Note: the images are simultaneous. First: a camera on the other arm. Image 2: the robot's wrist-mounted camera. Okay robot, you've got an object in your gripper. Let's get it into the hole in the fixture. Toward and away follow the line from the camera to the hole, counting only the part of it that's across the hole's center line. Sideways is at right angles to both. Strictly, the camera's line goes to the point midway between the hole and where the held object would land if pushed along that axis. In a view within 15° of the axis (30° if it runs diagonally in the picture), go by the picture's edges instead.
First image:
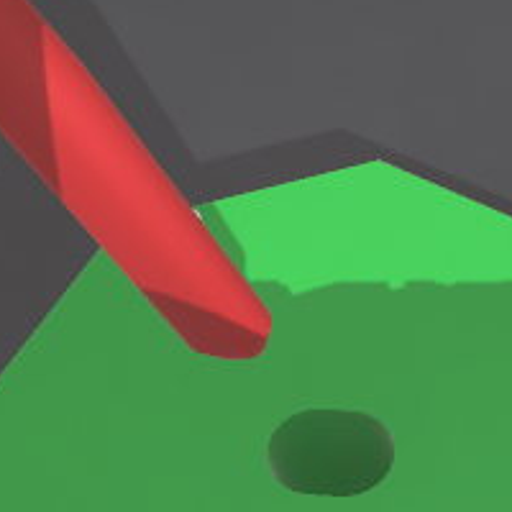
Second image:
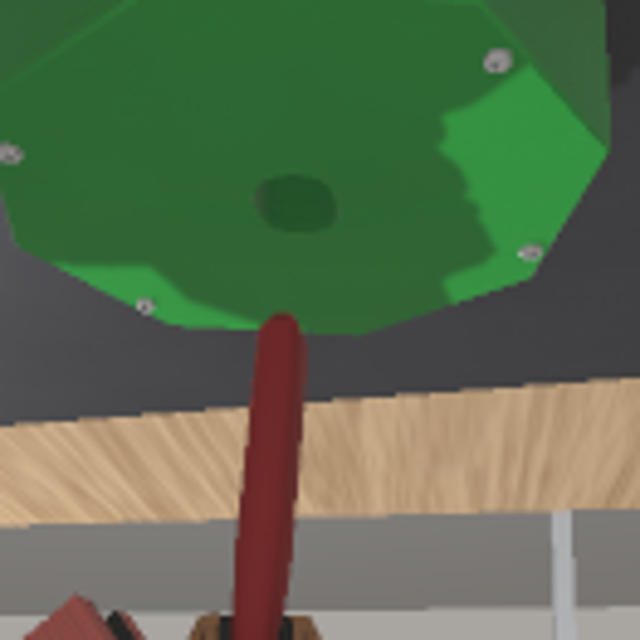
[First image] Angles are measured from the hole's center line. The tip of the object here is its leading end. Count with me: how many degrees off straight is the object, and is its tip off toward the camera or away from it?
6.1 degrees, toward the camera.
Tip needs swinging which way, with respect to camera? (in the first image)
Away from the camera.
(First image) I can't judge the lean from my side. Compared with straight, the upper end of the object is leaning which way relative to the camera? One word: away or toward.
away
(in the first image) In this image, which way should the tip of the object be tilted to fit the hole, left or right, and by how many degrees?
Left, 10.0 degrees
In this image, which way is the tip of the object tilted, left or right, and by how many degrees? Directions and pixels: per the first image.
Right, 10.0 degrees
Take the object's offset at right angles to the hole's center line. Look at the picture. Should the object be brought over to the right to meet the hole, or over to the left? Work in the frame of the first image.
right
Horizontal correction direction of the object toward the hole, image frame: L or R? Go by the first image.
R
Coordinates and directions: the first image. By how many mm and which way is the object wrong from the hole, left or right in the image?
6 mm left
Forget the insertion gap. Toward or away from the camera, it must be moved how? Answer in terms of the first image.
Toward the camera
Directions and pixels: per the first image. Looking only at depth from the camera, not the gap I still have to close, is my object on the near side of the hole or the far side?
It's on the far side.
